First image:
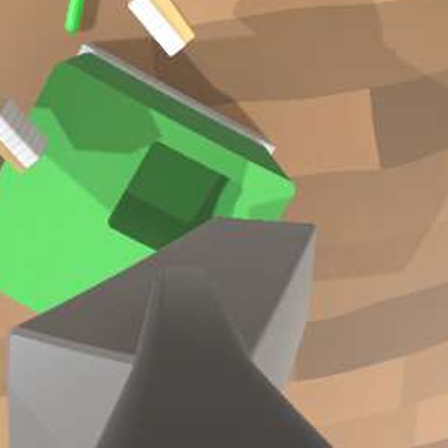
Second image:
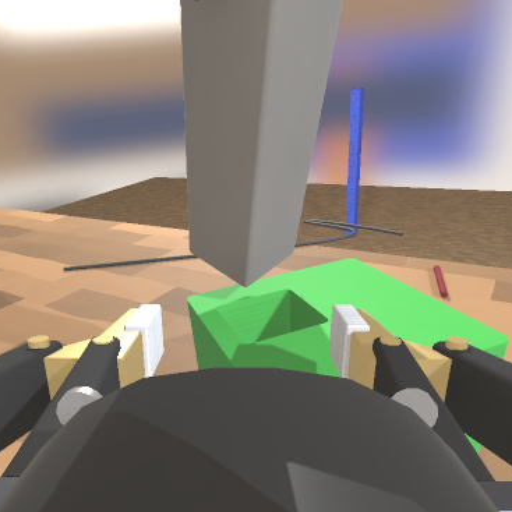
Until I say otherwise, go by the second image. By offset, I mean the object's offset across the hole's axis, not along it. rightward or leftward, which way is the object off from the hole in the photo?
leftward
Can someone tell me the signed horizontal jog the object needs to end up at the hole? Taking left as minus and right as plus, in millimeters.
+10 mm
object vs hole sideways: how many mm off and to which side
10 mm, left
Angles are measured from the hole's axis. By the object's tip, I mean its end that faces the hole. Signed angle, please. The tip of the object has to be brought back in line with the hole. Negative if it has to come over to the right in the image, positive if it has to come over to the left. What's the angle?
-8.0°
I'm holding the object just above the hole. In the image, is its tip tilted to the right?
No
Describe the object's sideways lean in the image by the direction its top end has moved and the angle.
Right, 8.0°
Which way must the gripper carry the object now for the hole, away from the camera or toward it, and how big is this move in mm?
Toward the camera, 33 mm.
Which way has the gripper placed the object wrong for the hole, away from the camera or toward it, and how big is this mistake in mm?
Away from the camera, 33 mm.
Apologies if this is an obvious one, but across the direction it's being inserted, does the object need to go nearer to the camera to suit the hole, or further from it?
nearer
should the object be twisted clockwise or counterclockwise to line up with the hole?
clockwise
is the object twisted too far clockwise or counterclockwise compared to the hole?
counterclockwise
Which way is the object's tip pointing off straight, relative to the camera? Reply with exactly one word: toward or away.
away
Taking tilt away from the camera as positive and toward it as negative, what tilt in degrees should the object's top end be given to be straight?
+19.7°
